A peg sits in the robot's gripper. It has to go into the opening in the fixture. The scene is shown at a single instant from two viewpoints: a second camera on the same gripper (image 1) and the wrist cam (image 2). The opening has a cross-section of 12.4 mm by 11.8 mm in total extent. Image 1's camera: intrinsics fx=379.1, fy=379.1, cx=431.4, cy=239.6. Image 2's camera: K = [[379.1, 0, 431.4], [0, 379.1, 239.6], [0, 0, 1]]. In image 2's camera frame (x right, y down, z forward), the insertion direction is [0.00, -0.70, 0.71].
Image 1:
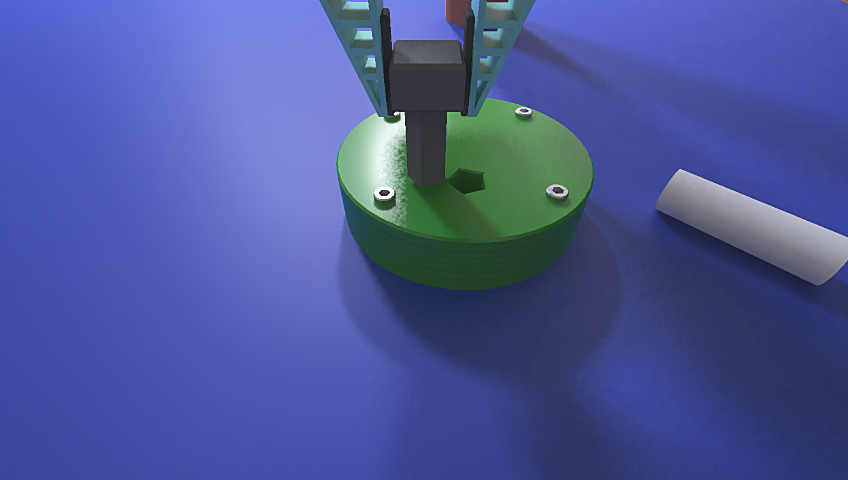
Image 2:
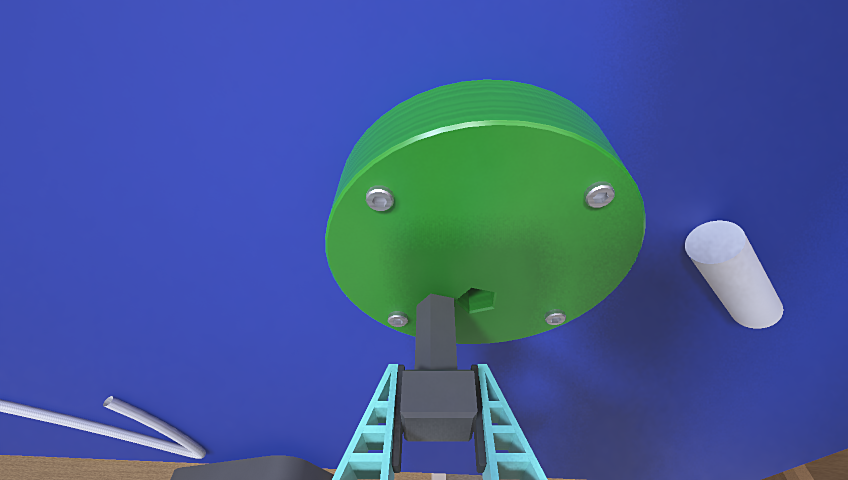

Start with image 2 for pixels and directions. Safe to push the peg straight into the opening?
No. Shift the peg 12.8 mm to the right and 1.2 mm away from the viewer. Then slide it straight in.
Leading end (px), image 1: x=427, y=175
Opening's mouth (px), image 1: x=468, y=180
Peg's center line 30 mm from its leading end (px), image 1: x=427, y=80
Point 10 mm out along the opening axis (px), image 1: x=470, y=153
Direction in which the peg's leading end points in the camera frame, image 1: [-0.01, 0.70, 0.71]
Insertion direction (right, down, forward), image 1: [-0.01, 0.70, 0.71]
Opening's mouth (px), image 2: x=477, y=301
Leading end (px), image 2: x=436, y=305
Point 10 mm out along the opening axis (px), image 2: x=480, y=328
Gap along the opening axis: 1.8 mm
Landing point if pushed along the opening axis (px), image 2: x=436, y=300
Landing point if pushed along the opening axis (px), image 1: x=427, y=180
